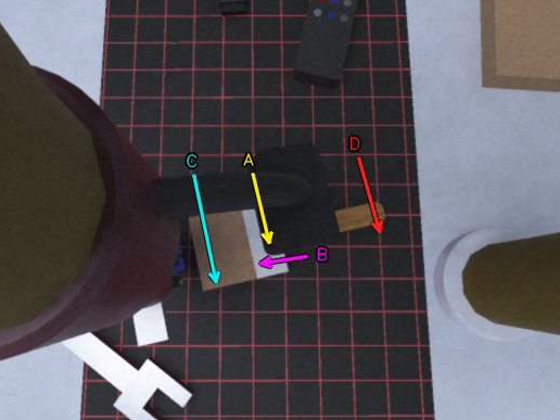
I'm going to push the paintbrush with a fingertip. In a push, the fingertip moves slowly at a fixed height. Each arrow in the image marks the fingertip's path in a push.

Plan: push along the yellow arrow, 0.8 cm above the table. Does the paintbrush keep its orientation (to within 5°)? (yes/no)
yes

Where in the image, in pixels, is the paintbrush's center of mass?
(268, 238)

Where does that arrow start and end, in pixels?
From (253, 174) to (269, 242)
